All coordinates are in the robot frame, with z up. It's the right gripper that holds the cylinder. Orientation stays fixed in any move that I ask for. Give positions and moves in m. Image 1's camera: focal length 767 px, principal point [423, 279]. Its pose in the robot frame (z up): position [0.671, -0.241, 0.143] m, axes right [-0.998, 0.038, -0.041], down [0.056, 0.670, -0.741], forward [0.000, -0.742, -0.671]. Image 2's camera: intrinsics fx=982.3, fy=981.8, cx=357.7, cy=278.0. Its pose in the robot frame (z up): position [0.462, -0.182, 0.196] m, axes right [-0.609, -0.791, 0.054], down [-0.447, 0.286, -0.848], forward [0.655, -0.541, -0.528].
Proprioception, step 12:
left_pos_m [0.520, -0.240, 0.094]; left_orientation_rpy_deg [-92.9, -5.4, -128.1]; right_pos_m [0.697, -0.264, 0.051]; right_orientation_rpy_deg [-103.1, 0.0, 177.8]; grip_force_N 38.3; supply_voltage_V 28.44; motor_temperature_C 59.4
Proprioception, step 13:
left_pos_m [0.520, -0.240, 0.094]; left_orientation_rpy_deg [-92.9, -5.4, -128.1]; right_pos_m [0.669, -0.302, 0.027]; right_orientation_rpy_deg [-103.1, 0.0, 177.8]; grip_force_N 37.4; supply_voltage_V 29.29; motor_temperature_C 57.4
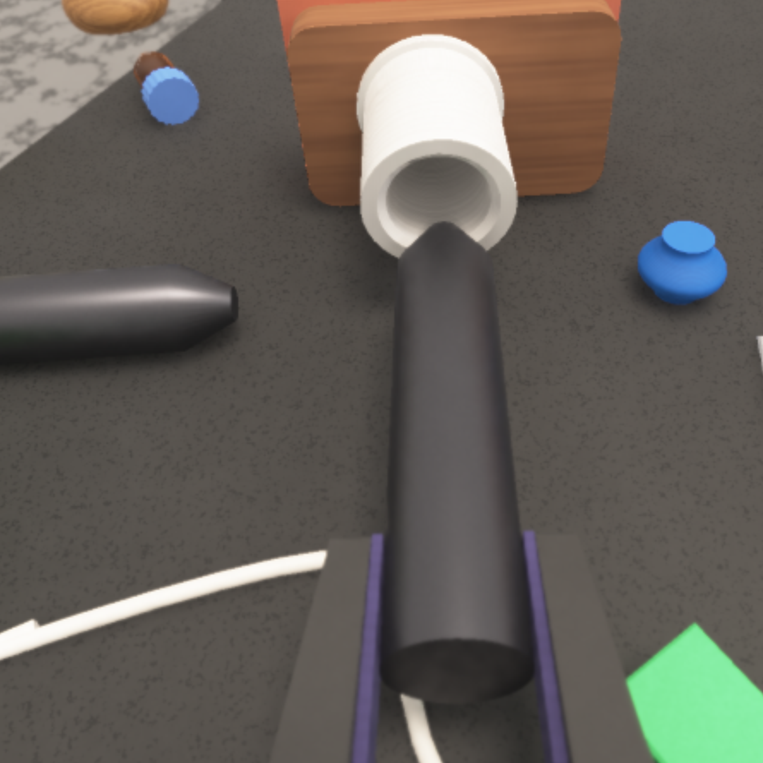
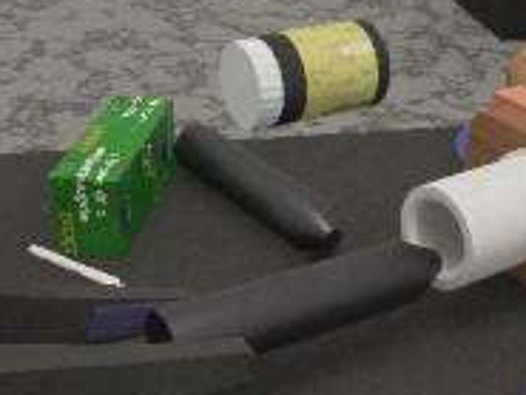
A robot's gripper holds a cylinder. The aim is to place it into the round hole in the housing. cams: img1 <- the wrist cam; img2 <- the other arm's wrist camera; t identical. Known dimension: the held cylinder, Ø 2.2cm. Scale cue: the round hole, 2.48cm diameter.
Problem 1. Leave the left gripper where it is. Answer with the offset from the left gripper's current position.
[0.000, 0.000, 0.000]
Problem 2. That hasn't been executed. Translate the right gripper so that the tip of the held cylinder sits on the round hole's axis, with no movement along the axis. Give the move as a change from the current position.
[0.001, 0.000, 0.009]
